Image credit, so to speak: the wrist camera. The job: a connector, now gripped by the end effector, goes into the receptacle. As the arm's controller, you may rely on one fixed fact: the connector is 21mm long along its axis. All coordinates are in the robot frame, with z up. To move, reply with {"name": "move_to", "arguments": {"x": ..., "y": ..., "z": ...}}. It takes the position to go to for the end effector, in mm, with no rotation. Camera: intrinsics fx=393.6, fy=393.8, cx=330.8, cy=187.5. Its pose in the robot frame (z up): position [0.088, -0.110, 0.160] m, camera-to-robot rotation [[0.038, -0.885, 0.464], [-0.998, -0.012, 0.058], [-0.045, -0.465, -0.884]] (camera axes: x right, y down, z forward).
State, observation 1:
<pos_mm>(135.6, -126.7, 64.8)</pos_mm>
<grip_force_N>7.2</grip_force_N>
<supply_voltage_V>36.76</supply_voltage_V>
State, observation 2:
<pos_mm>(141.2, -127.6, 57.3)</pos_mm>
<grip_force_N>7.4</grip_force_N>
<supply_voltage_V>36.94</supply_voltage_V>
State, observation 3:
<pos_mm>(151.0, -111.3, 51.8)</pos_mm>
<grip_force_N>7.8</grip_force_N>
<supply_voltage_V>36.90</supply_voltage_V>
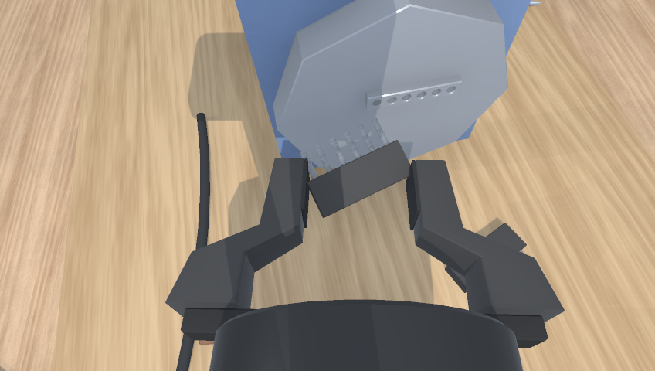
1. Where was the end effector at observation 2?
(141.2, -127.6, 57.3)

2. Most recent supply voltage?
36.90 V

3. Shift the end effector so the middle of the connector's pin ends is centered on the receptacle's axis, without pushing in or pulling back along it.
{"name": "move_to", "arguments": {"x": 157.2, "y": -138.1, "z": 52.1}}
